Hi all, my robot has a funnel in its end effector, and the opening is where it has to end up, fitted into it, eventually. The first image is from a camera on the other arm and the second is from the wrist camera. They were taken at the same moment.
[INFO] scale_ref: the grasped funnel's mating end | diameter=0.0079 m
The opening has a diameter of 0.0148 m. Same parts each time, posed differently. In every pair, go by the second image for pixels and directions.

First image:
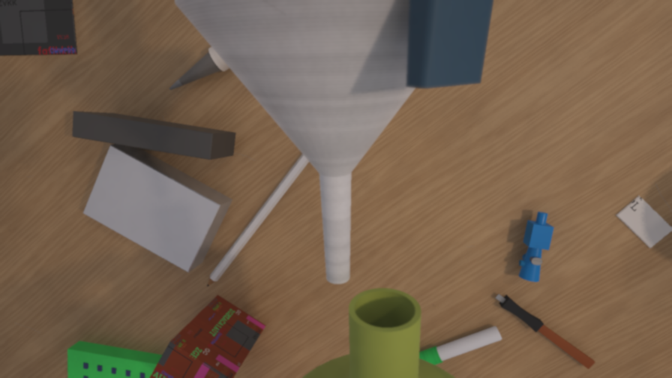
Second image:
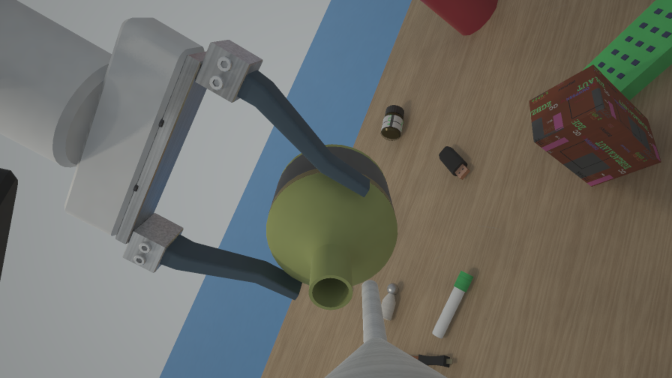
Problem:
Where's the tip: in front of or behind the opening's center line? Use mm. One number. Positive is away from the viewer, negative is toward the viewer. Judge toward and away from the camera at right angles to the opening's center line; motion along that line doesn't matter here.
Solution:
-4
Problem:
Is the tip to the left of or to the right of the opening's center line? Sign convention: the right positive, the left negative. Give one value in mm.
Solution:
15
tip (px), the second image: [369, 286]
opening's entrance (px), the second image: [330, 292]

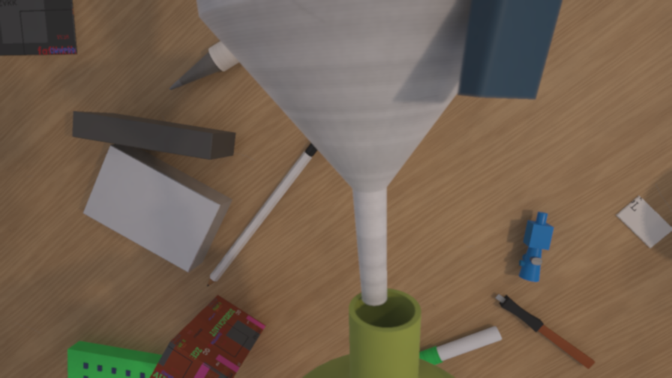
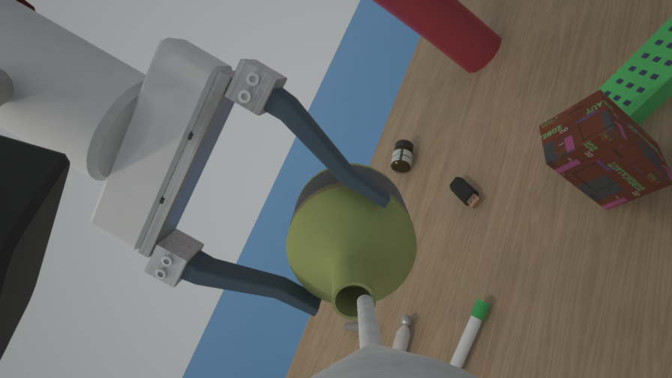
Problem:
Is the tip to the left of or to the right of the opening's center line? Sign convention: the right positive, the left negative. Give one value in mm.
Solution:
4
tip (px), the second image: [364, 301]
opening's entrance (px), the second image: [353, 301]

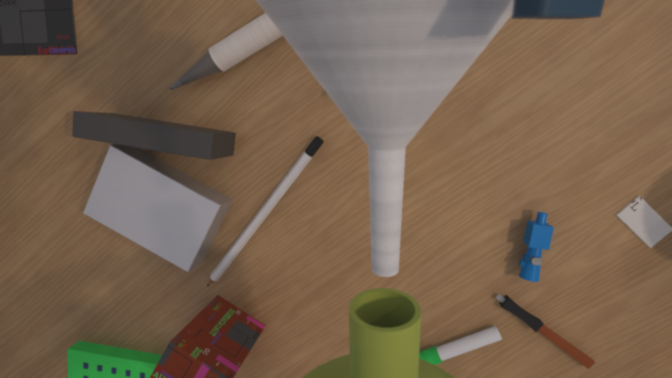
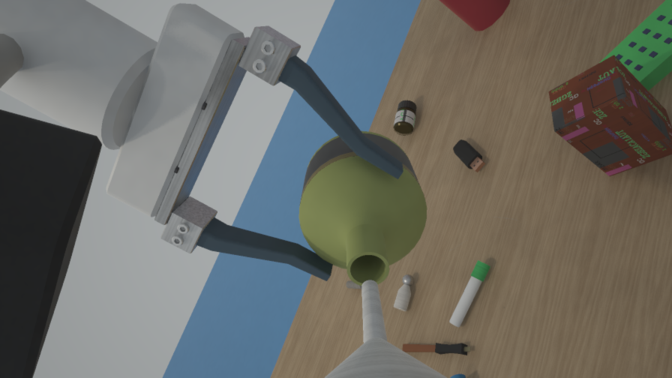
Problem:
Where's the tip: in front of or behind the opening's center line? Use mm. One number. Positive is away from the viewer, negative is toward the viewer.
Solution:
0
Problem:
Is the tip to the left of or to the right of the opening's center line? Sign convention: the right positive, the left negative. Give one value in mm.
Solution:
0
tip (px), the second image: [369, 286]
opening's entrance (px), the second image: [368, 269]

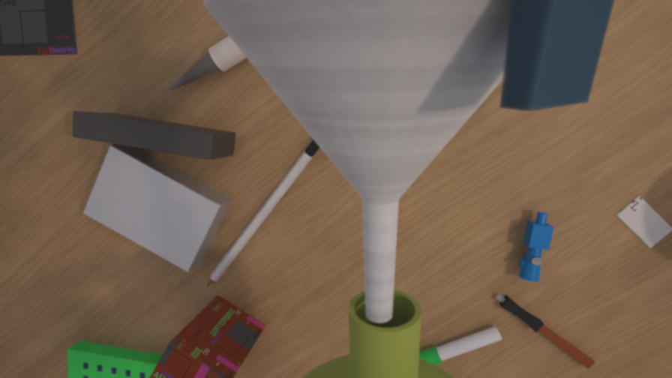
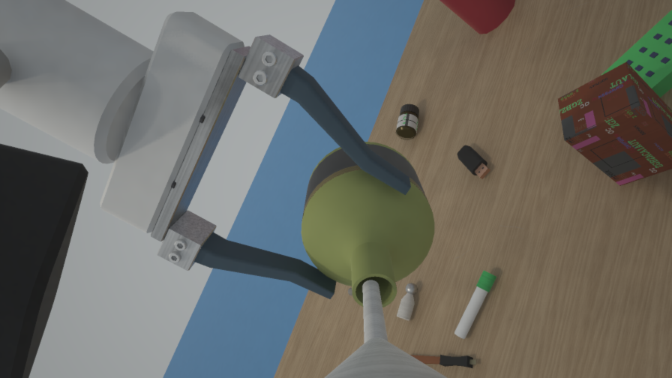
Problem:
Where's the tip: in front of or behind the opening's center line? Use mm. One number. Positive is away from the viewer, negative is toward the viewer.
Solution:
-3
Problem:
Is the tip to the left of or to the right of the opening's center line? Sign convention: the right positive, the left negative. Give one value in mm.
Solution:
-1
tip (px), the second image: [370, 286]
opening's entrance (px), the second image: [374, 291]

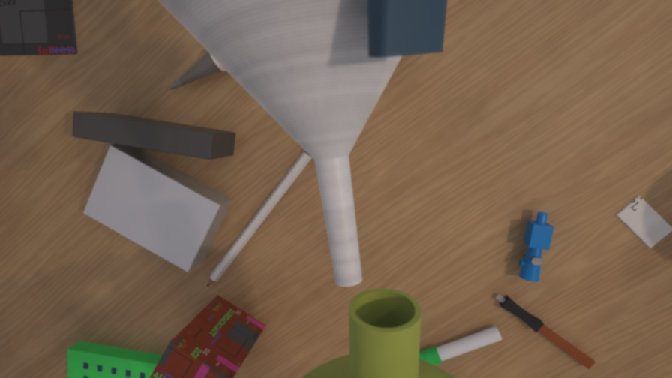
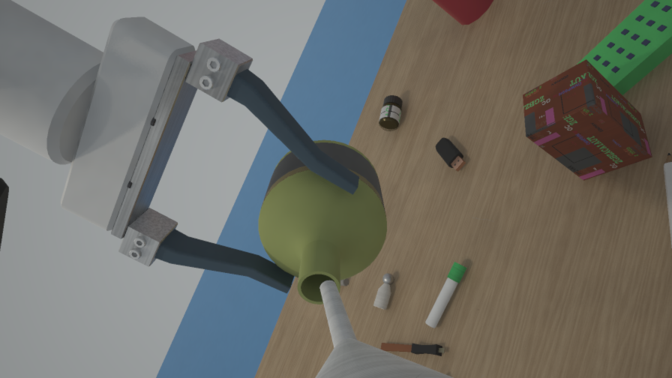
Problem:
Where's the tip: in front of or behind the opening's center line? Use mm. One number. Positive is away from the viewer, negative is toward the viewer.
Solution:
-8
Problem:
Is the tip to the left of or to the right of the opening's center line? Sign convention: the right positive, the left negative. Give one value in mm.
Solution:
4
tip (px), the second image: [328, 286]
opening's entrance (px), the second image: [318, 288]

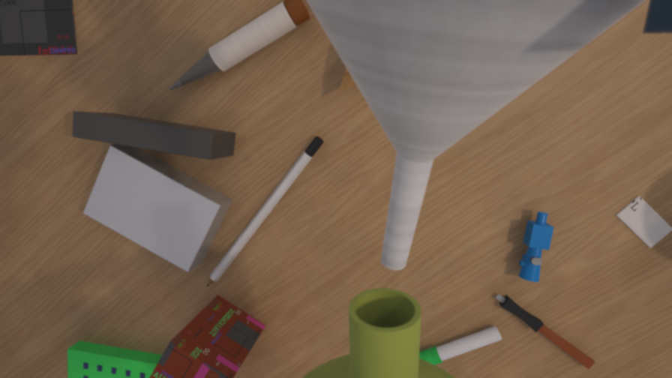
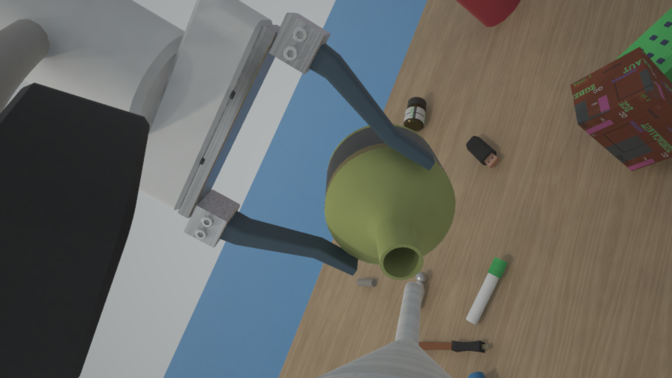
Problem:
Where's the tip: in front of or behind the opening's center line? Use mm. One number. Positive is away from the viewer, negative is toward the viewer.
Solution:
6
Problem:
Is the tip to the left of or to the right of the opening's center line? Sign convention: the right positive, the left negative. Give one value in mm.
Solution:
2
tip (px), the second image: [413, 288]
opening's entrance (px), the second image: [401, 262]
